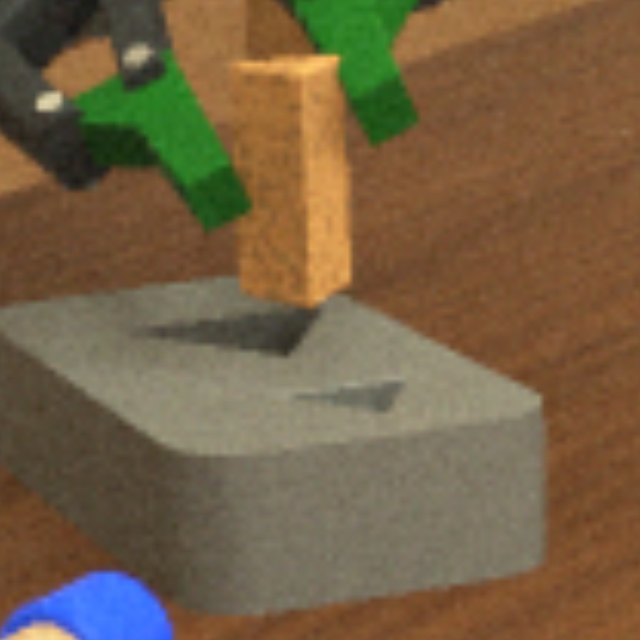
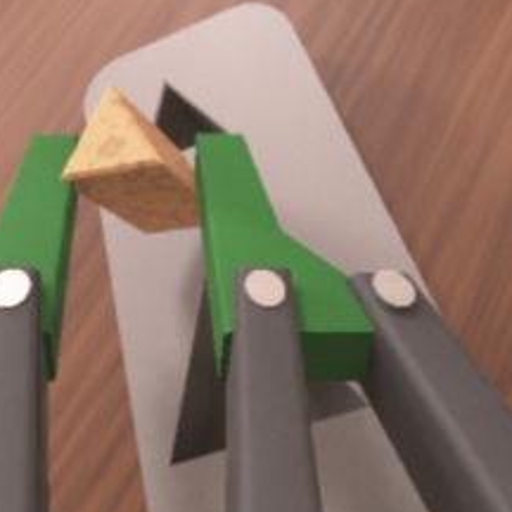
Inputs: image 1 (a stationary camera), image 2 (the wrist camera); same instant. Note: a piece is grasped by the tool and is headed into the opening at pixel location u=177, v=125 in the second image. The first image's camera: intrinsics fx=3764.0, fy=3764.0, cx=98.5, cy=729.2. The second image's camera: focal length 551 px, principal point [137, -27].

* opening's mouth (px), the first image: [354, 393]
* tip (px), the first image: [300, 297]
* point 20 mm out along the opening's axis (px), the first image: [349, 259]
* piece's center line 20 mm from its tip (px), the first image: [294, 165]
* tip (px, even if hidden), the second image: [186, 202]
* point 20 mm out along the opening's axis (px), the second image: [144, 90]
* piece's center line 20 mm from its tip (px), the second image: [146, 170]
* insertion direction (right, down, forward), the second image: [0.40, 0.57, 0.71]
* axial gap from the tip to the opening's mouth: 10.3 mm
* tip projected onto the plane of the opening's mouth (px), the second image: [202, 216]
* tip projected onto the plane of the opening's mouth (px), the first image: [303, 364]
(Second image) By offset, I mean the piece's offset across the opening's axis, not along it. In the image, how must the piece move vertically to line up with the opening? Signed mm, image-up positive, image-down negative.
+20.9 mm
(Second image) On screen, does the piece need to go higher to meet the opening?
Yes
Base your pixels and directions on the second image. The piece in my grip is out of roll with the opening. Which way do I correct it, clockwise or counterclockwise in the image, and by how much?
Counterclockwise, by 12°.
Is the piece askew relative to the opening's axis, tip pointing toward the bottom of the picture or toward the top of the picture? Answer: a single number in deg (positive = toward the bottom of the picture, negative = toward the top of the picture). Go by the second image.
0
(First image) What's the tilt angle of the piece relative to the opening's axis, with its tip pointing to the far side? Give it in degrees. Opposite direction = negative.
0
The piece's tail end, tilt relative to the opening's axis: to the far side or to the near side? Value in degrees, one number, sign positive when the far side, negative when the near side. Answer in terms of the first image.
0
